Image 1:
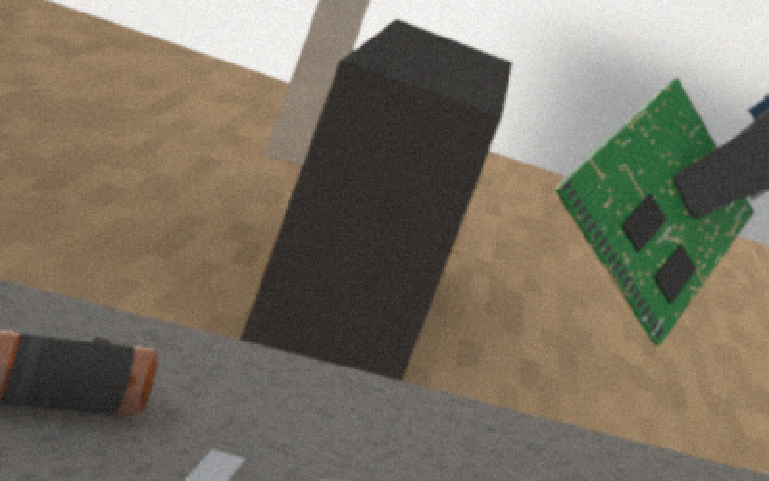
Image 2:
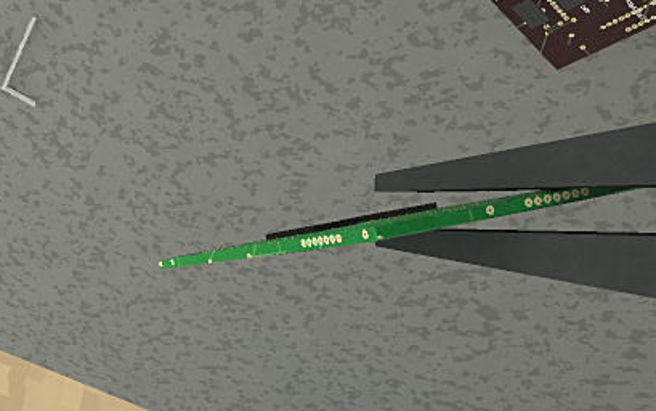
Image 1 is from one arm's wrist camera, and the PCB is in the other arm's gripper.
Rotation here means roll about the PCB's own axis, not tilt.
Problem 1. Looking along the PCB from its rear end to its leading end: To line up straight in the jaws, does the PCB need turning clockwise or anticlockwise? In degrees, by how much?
clockwise, 10°
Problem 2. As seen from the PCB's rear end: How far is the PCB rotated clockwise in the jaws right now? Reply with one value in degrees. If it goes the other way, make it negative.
-10
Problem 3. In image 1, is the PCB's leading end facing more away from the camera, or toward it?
toward
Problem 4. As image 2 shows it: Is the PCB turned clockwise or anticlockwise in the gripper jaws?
anticlockwise
